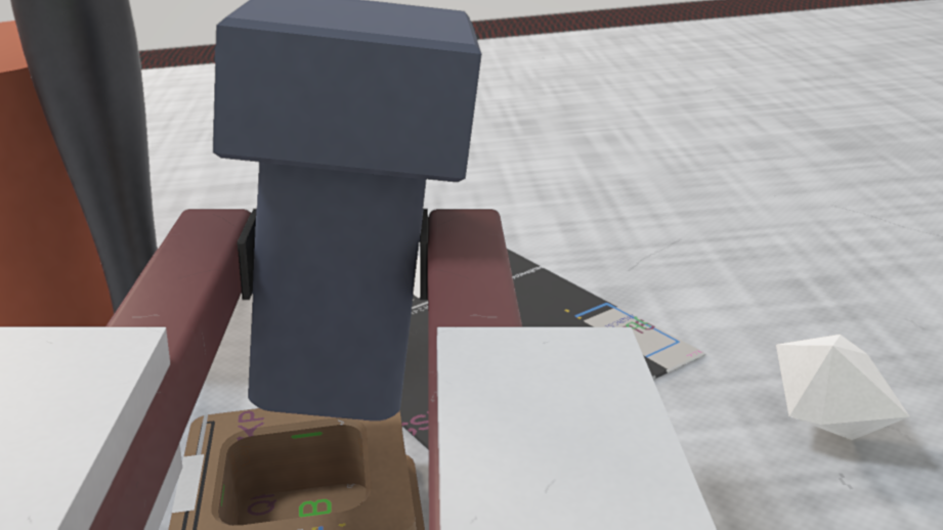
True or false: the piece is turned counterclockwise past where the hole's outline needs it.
False
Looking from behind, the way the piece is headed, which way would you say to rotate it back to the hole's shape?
Counterclockwise.
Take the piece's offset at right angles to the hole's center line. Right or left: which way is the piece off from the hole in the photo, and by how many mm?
Right, 8.5 mm
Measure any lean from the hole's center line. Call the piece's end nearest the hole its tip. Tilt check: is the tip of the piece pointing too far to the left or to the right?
left
